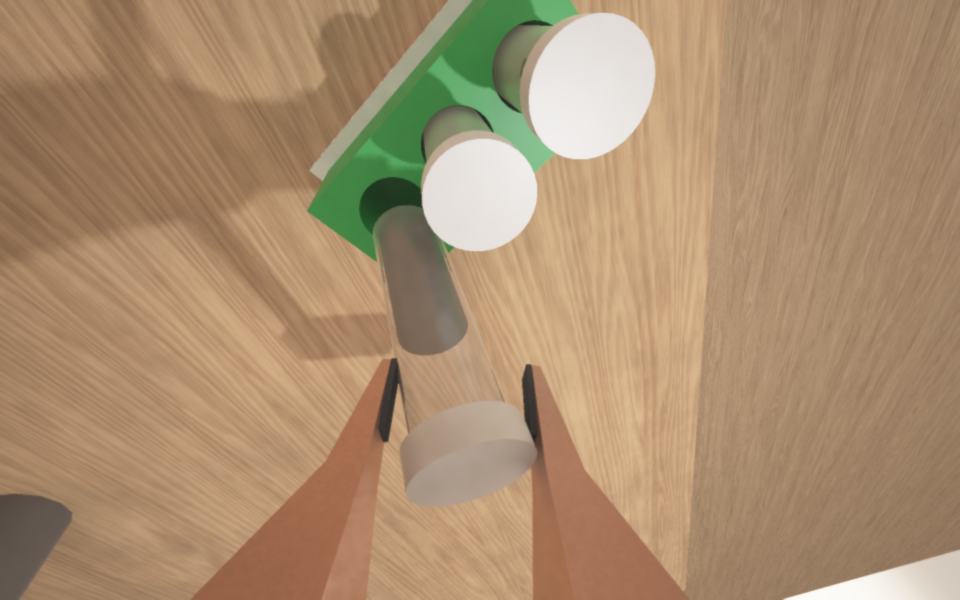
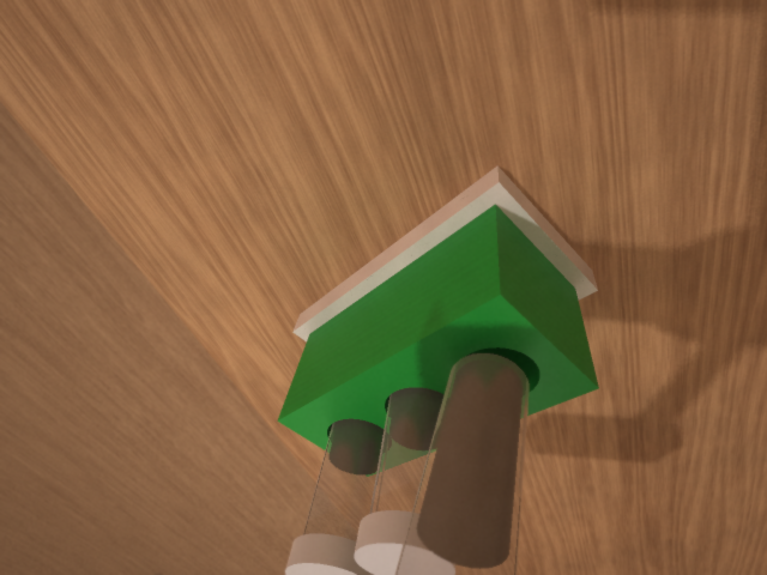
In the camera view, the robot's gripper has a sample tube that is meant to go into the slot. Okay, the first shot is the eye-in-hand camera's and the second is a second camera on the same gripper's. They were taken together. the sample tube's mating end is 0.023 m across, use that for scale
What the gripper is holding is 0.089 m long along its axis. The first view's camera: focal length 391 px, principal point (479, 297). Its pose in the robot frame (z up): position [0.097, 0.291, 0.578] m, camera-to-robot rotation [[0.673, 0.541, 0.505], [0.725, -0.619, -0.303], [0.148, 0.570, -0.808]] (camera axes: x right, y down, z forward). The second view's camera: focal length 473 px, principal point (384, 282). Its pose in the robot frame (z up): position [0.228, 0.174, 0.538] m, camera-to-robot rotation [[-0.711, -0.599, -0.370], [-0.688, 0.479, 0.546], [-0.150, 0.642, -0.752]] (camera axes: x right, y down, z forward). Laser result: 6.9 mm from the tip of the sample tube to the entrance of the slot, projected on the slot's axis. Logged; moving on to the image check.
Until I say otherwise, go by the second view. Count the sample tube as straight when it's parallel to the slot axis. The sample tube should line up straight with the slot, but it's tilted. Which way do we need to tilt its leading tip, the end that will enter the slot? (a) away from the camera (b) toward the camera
b
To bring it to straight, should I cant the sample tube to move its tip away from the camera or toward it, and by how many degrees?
Tip toward the camera, 10°
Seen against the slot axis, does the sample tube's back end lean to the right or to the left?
left
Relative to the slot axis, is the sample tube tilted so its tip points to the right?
yes
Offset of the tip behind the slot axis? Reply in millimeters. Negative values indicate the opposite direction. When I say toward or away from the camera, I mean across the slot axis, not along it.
-5.4
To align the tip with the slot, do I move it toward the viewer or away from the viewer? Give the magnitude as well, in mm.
away, 5.4 mm
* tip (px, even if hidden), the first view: (405, 232)
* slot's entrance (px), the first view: (395, 211)
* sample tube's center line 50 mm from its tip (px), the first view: (434, 333)
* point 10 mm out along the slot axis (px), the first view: (394, 223)
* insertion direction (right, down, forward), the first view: [-0.15, -0.57, 0.81]
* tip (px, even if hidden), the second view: (488, 381)
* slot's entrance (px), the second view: (497, 375)
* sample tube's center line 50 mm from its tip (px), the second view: (461, 543)
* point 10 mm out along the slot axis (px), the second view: (498, 402)
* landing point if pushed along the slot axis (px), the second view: (488, 363)
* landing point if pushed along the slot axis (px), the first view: (405, 224)
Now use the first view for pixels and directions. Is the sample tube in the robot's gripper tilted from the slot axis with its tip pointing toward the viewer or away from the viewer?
toward
